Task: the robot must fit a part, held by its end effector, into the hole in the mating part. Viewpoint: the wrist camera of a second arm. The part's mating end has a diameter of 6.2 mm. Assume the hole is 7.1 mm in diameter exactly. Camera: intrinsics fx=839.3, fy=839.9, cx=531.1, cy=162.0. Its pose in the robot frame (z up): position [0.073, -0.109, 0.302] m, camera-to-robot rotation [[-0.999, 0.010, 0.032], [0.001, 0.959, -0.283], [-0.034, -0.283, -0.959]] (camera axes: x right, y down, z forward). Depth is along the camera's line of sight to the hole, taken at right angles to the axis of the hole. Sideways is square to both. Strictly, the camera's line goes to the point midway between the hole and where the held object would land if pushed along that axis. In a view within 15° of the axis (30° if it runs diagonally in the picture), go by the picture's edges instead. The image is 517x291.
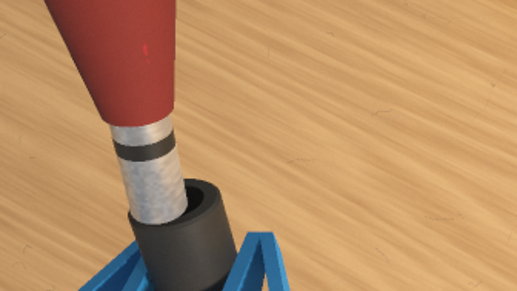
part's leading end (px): (159, 208)
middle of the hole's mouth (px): (174, 201)
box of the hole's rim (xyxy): [143, 185, 204, 219]
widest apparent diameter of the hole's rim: 62 px
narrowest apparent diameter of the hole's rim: 30 px
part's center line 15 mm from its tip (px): (135, 97)
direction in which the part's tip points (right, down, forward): [-0.07, 0.83, 0.56]
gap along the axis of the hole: 2.3 mm
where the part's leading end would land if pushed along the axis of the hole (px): (164, 224)
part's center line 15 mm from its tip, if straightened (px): (122, 95)

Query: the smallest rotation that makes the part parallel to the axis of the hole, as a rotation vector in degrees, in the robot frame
[1, 4, 4]

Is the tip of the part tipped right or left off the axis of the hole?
left

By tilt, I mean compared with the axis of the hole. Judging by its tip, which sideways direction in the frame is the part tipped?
Left

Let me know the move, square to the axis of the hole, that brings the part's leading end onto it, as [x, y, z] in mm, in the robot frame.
[0.6, -3.5, -2.9]

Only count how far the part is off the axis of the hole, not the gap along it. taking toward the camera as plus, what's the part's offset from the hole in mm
+4.2 mm

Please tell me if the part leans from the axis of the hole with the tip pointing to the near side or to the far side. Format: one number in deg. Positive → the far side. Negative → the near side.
4

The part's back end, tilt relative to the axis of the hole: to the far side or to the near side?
near side

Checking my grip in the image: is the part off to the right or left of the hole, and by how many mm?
Left, 1.7 mm
